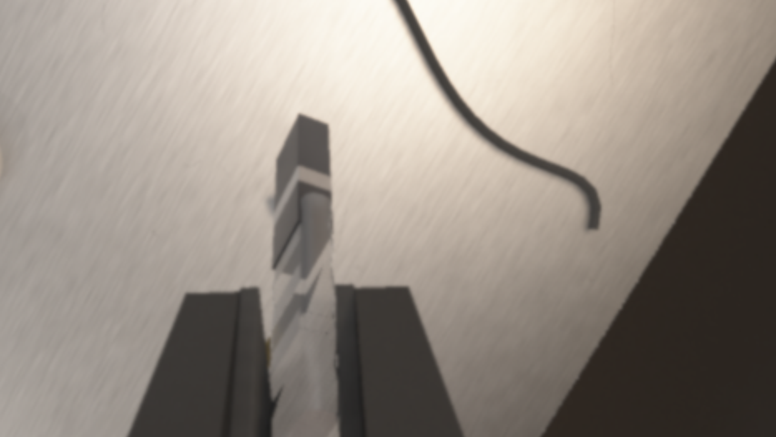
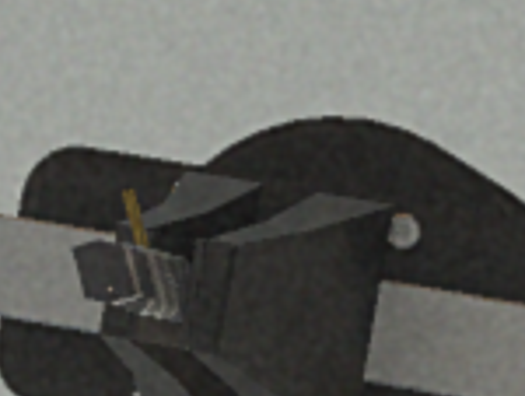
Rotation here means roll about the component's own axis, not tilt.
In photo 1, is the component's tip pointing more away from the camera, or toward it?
Away

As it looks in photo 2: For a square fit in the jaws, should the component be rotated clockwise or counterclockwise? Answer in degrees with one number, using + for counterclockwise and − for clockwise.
-26
